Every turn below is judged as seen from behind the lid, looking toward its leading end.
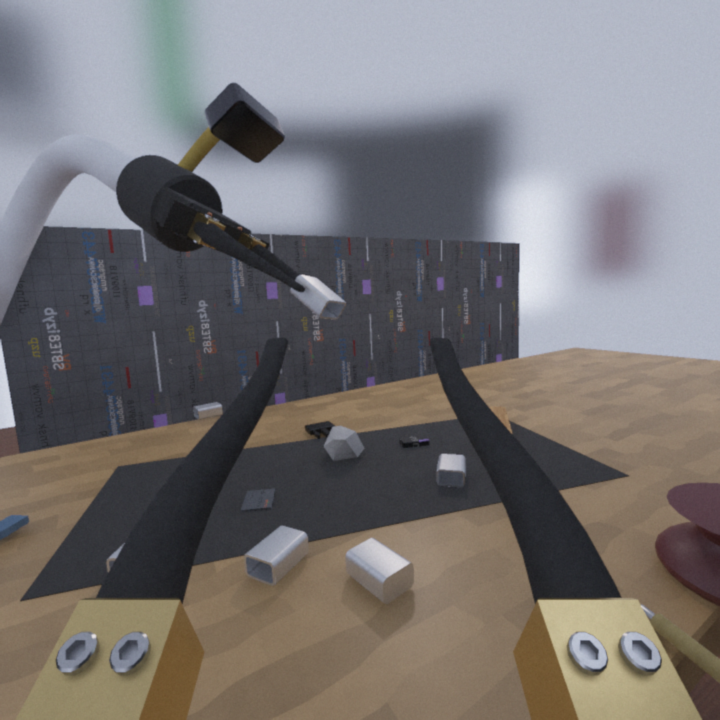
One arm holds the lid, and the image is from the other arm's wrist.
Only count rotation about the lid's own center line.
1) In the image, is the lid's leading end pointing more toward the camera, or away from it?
toward
